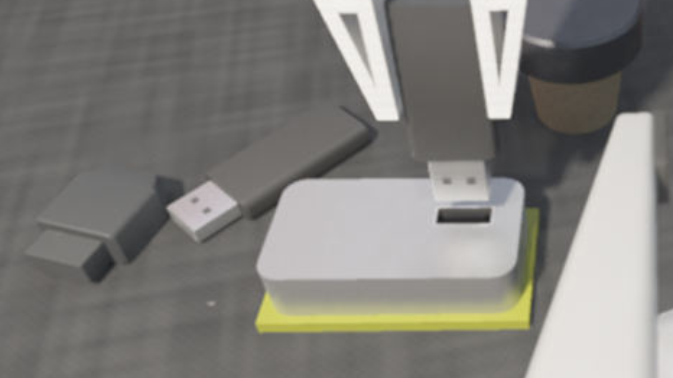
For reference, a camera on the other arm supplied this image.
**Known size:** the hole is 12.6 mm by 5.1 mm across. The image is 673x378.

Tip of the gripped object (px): x=463, y=195
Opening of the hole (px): x=464, y=215
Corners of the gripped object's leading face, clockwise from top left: x=438, y=189, x=492, y=188, x=489, y=201, x=435, y=202
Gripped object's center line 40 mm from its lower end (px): x=438, y=37
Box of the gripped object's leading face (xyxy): [435, 188, 492, 202]
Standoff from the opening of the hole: 6.9 mm
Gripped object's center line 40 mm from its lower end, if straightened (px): x=437, y=55
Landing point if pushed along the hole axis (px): x=467, y=216
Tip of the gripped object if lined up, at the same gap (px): x=460, y=195
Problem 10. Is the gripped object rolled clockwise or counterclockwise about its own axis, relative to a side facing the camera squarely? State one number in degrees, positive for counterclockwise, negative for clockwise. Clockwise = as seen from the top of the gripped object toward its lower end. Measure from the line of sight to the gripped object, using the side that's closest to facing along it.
-13.9
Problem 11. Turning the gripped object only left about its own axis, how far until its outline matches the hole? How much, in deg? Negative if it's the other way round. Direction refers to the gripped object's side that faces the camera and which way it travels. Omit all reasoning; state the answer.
-0.2
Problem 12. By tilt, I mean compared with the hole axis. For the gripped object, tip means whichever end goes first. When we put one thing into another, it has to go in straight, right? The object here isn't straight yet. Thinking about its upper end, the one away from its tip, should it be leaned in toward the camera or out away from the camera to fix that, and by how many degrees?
In toward the camera, 8.9 degrees.
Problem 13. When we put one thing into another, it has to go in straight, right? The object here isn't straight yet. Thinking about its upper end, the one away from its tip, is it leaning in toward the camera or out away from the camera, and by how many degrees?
Out away from the camera, 8.9 degrees.
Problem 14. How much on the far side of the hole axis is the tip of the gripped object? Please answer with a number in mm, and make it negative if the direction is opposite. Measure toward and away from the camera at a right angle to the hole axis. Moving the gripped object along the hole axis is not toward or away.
-0.3
